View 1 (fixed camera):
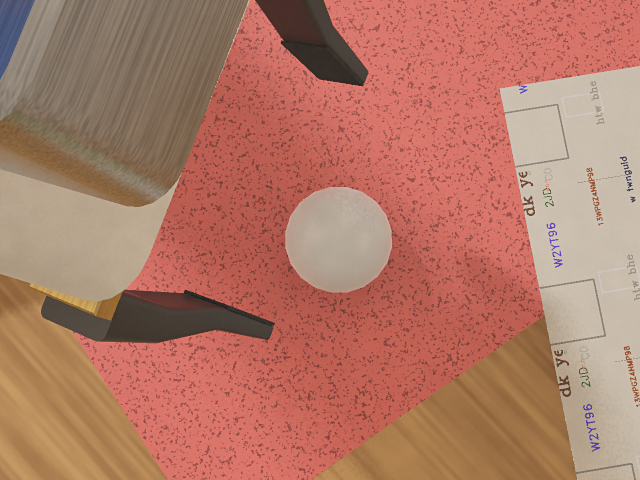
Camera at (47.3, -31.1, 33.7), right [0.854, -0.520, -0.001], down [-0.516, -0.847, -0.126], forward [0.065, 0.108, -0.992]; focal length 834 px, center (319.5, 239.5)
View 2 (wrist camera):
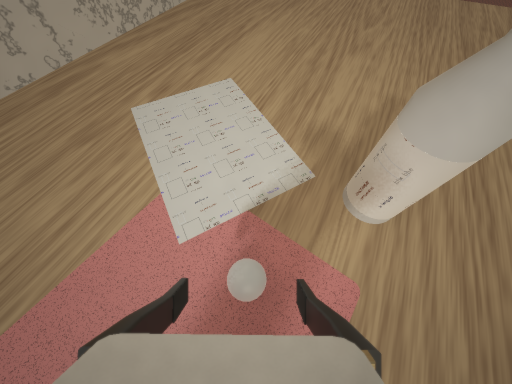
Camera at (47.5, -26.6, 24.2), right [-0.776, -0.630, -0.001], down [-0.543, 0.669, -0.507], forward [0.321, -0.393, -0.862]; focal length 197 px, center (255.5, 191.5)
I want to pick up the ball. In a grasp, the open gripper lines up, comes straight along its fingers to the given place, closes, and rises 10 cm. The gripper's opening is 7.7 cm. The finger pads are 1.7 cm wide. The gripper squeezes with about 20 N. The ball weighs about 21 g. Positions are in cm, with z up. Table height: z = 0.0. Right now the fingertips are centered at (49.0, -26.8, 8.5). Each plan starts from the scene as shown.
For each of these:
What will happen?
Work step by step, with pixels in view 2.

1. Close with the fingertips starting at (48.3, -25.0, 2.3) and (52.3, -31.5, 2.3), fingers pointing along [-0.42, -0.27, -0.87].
Open fingertips: (239, 317) and (250, 237)
Their height above the table: 2.3 cm
Way in: clear.
The fingers overlap it by 1.7 cm from their tips.
Width at the pads: 3.9 cm
Once gripped, the pads press on it about 15° from head-on.
Weight: about 21 g
Center of mass: (246, 279)
The pads can hold that.
Answer: It's held firmly, and lifts cleanly.

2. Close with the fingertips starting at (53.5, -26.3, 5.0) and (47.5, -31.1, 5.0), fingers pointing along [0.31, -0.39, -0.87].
Open fingertips: (204, 264) and (286, 264)
Their height above the table: 5.0 cm
Way in: clear.
Between the pads: nothing. They close 0.7 cm short of it.
Answer: The fingers miss it, and close on air.

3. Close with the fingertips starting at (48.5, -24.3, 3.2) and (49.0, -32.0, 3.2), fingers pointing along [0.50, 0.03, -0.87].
Open fingertips: (231, 323) and (277, 251)
Their height above the table: 3.2 cm
Way in: clear.
The fingers overlap it by 0.5 cm from their tips.
They meet a corner or a slope.
That's too steep for friction to hold.
Answer: It slips out of the fingers as they lift.

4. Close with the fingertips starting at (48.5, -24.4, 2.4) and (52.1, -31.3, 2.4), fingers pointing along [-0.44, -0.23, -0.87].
Open fingertips: (233, 321) and (251, 240)
Their height above the table: 2.4 cm
Way in: clear.
The fingers overlap it by 1.5 cm from their tips.
Width at the pads: 3.8 cm
Once gripped, the pads press on it about 15° from head-on.
Weight: about 21 g
Center of mass: (246, 279)
The pads can hold that.
Answer: It's held firmly, and lifts cleanly.

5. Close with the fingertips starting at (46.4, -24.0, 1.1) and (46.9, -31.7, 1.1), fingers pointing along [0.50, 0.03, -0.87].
Open fingertips: (248, 341) and (290, 270)
Their height above the table: 1.1 cm
Way in: clear.
Between the pads: nothing. They close 0.7 cm to the side of it.
Answer: The fingers miss it, and close on air.

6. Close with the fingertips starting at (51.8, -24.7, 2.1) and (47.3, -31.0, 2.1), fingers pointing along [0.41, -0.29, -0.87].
Open fingertips: (211, 293) and (283, 272)
Their height above the table: 2.1 cm
Way in: clear.
The fingers overlap it by 1.8 cm from their tips.
Width at the pads: 3.9 cm
Once gripped, the pads press on it about 10° from head-on.
Weight: about 21 g
Center of mass: (246, 279)
The pads can hold that.
Answer: It's held firmly, and lifts cleanly.

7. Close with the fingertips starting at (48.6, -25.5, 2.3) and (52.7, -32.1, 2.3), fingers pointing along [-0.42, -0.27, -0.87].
Open fingertips: (240, 309) and (251, 232)
Their height above the table: 2.3 cm
Way in: clear.
The fingers overlap it by 1.7 cm from their tips.
Width at the pads: 3.9 cm
Once gripped, the pads press on it about 15° from head-on.
Weight: about 21 g
Center of mass: (246, 279)
The pads can hold that.
Answer: It's held firmly, and lifts cleanly.

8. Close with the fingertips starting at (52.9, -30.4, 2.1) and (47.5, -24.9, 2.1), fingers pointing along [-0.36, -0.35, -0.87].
Open fingertips: (240, 242) and (245, 324)
Their height above the table: 2.1 cm
Way in: clear.
The fingers overlap it by 1.7 cm from their tips.
Width at the pads: 3.9 cm
Once gripped, the pads press on it about 15° from head-on.
Weight: about 21 g
Center of mass: (246, 279)
The pads can hold that.
Answer: It's held firmly, and lifts cleanly.
